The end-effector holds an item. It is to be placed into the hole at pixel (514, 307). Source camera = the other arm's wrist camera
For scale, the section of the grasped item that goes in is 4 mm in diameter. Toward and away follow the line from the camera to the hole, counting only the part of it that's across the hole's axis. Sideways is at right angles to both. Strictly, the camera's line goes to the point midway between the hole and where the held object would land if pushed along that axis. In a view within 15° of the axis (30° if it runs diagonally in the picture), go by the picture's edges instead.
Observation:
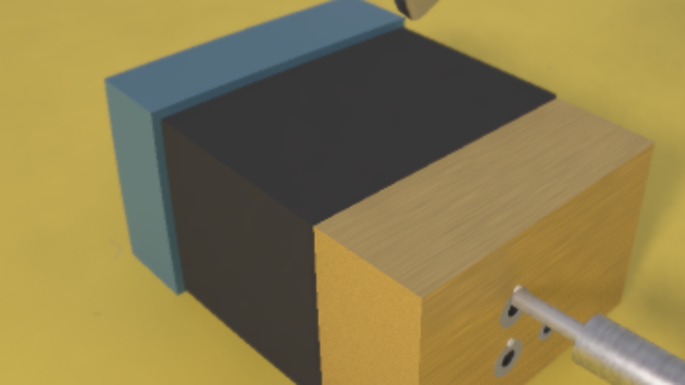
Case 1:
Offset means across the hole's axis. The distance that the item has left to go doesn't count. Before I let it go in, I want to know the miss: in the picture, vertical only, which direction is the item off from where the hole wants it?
Up
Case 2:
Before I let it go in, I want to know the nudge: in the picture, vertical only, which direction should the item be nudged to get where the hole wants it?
Down
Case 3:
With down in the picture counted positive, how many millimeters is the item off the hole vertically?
-2.1 mm
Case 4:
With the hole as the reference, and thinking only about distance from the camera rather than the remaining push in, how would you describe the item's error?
Closer to the camera than the target
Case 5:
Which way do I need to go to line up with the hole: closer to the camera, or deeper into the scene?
Deeper into the scene.
